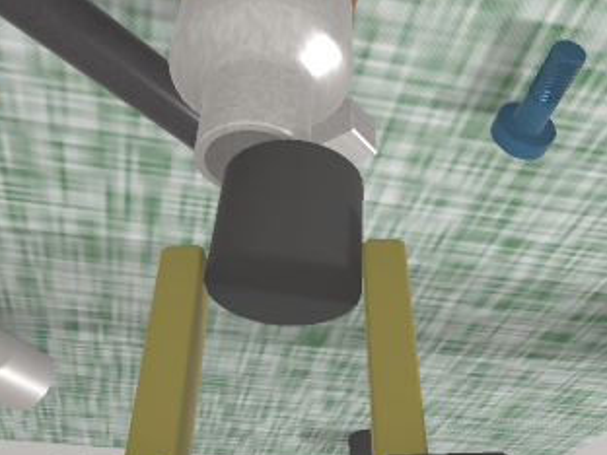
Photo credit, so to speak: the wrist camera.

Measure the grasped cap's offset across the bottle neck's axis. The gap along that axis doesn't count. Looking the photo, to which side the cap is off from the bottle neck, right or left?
Right

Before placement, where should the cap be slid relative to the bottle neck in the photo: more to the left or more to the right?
It should be slid more to the left.

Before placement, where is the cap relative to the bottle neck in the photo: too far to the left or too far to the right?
It's too far to the right.

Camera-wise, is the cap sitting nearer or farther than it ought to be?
farther

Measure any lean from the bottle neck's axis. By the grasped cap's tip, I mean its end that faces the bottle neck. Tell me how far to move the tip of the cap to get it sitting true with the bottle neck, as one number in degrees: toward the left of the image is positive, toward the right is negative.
3°

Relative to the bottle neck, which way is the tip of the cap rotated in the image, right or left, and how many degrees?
Right, 3 degrees

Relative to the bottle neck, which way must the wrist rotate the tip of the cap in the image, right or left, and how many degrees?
Left, 3 degrees
